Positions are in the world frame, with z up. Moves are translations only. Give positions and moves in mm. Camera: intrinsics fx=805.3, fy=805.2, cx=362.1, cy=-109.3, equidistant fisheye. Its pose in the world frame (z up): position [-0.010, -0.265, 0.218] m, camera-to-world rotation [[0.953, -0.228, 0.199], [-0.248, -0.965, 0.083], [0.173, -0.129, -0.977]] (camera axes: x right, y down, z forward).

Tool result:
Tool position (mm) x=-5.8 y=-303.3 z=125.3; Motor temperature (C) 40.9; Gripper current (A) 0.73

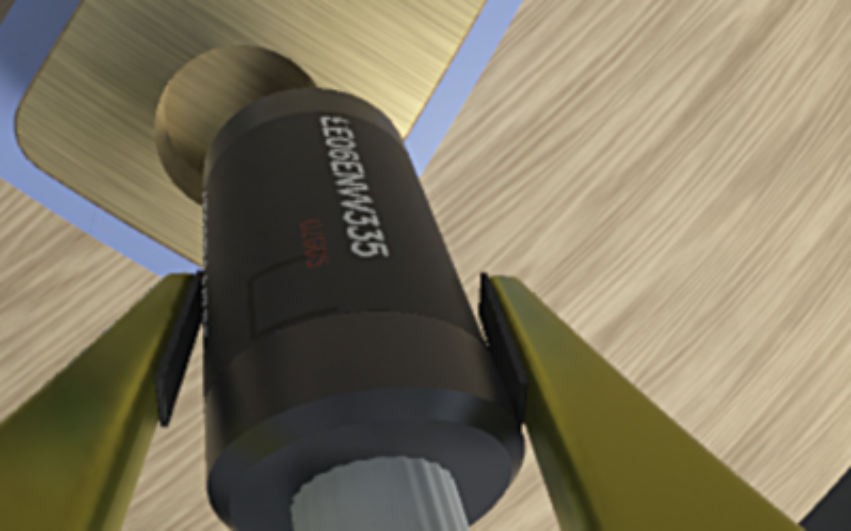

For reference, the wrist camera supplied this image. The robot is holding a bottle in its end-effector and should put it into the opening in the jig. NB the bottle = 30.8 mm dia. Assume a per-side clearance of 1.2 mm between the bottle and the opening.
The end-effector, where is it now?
x=-5.8 y=-303.3 z=125.3

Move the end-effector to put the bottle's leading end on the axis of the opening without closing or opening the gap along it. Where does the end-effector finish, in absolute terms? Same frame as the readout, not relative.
x=-14.0 y=-300.5 z=125.3

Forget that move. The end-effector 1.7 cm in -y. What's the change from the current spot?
x=0.0 y=-17.0 z=0.0
